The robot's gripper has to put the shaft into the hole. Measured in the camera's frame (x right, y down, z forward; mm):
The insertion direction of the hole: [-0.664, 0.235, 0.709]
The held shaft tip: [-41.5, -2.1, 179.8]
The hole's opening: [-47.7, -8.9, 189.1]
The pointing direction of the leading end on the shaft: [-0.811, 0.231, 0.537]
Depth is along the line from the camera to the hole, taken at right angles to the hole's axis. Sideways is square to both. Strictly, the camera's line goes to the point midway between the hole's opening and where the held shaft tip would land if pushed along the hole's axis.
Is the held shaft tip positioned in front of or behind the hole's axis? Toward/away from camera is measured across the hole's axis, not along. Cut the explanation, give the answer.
in front
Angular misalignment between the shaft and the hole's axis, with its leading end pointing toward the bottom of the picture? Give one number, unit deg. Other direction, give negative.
-5
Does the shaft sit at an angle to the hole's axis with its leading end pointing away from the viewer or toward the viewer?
toward
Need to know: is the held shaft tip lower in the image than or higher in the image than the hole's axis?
lower
